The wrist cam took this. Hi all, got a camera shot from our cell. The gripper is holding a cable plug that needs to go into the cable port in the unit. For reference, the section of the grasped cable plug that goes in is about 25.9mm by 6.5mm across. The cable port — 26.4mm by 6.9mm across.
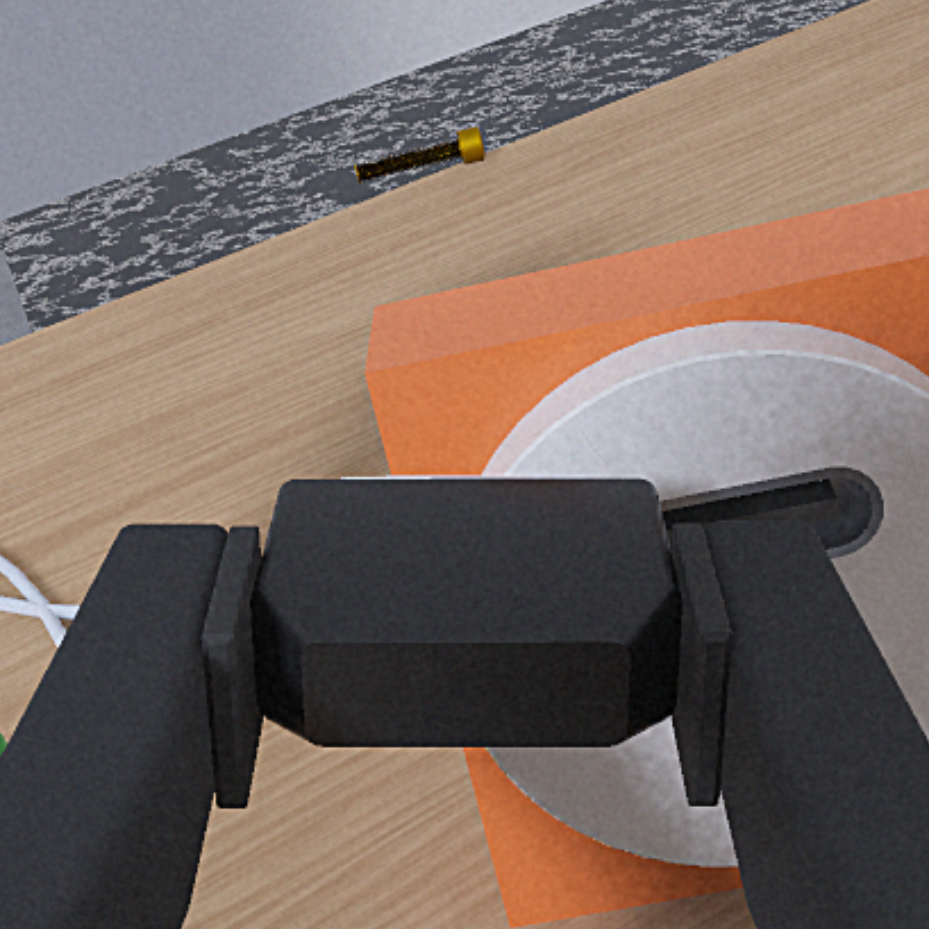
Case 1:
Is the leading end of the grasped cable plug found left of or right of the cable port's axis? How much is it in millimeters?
left, 22 mm
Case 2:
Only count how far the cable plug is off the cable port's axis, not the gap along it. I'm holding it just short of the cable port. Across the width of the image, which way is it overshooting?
To the left.
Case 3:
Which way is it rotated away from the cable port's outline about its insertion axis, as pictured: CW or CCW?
CW
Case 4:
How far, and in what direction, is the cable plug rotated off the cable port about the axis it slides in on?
12 degrees clockwise
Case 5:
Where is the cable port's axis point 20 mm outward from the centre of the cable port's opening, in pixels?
x=757, y=644
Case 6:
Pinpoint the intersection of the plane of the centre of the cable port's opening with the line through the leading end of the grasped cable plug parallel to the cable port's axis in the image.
x=468, y=493
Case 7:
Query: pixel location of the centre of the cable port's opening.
x=724, y=534
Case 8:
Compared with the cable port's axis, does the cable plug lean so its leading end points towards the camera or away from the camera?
away
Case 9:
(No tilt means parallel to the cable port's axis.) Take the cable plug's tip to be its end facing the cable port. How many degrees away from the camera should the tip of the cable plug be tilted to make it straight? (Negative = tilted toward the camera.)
-2°
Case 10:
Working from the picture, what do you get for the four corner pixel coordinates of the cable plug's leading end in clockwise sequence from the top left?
x=318, y=475, x=617, y=474, x=615, y=544, x=321, y=544
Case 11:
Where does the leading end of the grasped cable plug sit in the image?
x=468, y=510
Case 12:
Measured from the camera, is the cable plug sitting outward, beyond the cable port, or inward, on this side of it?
Inward
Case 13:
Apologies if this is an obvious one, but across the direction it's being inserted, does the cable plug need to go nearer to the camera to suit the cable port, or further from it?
further
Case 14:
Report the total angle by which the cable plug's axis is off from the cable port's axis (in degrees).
2°
